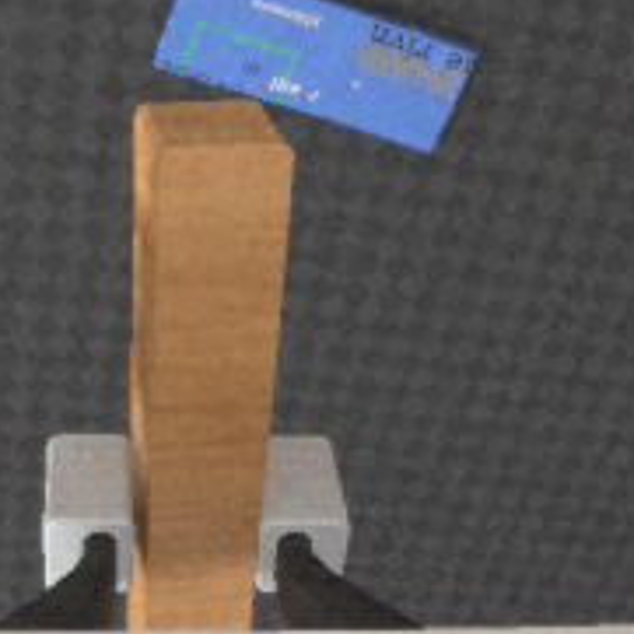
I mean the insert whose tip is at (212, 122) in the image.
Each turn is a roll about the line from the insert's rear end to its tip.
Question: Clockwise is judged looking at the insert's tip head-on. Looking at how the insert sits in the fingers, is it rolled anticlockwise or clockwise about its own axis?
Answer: anticlockwise
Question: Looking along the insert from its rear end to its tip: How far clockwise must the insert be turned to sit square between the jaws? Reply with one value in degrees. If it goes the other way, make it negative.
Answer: -8
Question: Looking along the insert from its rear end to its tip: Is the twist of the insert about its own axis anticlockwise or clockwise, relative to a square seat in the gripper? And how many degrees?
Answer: clockwise, 8°
